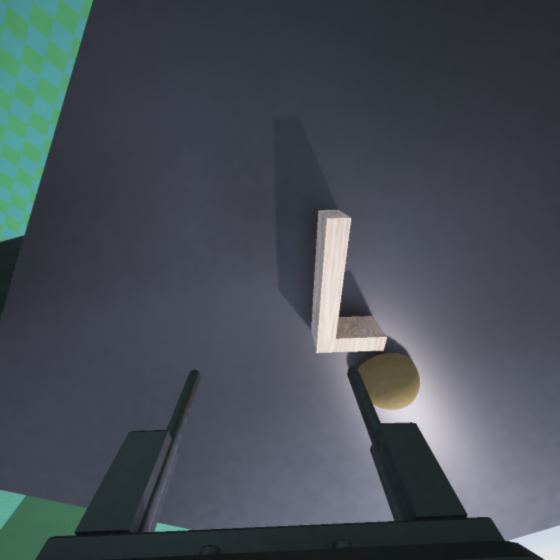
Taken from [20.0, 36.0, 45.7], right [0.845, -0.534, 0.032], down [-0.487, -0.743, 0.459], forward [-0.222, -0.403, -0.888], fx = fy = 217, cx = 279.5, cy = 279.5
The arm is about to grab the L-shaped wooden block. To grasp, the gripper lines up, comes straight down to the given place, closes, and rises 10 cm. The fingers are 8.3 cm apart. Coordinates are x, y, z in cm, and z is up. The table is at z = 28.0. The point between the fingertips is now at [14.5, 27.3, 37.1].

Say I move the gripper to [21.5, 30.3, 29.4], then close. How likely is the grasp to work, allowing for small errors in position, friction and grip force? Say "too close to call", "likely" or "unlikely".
likely
